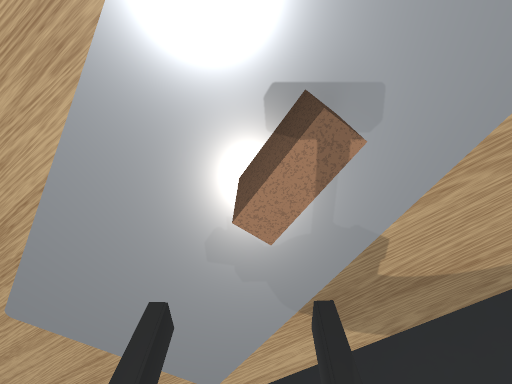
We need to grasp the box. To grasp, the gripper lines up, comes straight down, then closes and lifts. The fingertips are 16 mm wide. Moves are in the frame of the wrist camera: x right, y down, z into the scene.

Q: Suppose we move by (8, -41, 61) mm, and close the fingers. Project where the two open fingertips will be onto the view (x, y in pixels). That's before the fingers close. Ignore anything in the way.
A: (212, 208) and (305, 207)

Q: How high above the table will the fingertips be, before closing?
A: 39 mm

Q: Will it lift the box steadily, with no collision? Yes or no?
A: Yes

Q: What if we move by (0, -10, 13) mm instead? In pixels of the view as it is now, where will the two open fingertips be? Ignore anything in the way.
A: (180, 280) and (306, 279)

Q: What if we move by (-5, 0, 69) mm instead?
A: (195, 269) and (284, 268)

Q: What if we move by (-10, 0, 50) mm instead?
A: (179, 278) and (278, 277)

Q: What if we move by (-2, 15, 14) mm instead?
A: (176, 334) and (301, 333)

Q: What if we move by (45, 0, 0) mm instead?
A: (279, 315) and (421, 314)

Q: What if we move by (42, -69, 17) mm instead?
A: (270, 157) and (393, 154)

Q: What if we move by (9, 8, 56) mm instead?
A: (212, 288) and (308, 287)

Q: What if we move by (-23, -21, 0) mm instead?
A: (117, 265) and (257, 263)
